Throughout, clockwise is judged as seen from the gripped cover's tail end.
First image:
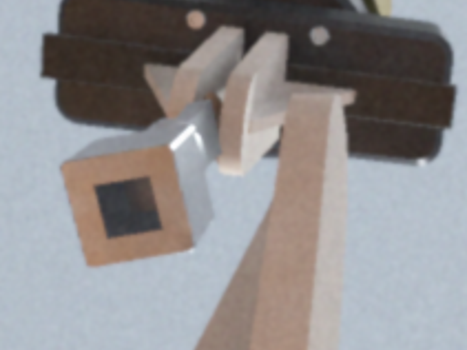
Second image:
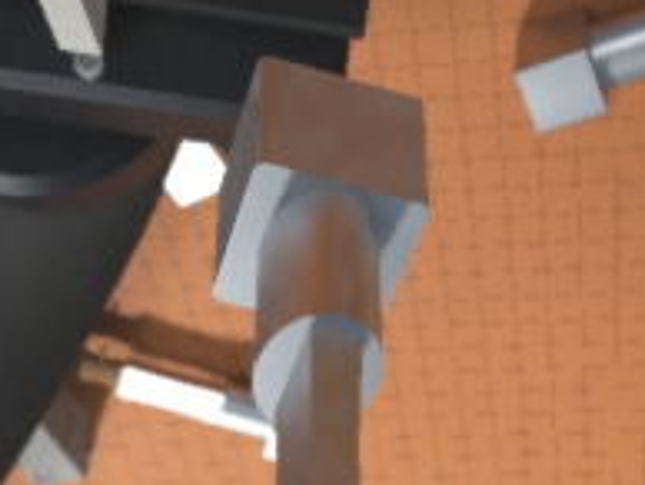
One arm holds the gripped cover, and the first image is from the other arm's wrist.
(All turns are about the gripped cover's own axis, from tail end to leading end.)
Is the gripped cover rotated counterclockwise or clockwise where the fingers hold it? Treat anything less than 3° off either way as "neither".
clockwise

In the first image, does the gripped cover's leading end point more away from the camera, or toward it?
toward

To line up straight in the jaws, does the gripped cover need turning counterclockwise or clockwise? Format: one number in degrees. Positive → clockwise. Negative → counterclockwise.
-17.2
